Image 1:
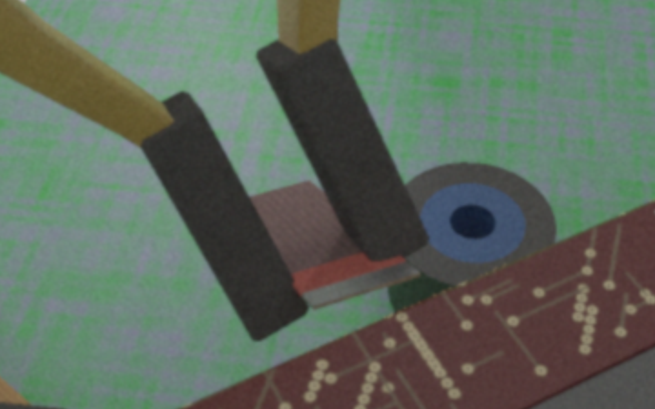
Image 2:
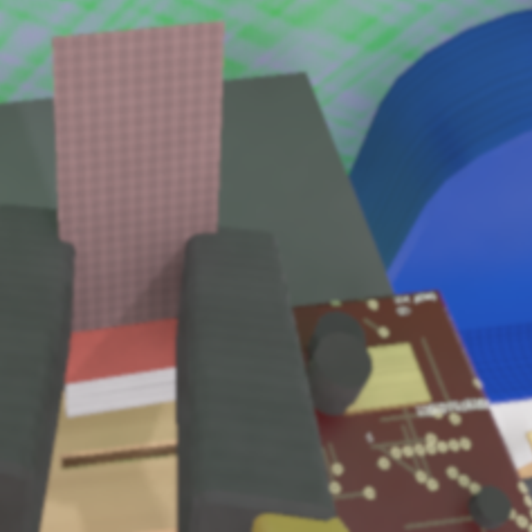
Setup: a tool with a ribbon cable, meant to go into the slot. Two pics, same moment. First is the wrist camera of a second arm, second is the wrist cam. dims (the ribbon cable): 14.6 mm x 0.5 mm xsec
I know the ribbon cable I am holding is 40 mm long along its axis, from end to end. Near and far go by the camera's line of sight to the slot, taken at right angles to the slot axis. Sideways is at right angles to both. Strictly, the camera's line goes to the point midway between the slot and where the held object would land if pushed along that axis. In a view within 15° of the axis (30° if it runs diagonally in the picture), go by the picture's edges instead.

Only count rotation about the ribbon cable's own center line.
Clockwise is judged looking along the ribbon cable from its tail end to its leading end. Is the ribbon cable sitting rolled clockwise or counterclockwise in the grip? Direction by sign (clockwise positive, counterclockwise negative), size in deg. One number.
-17
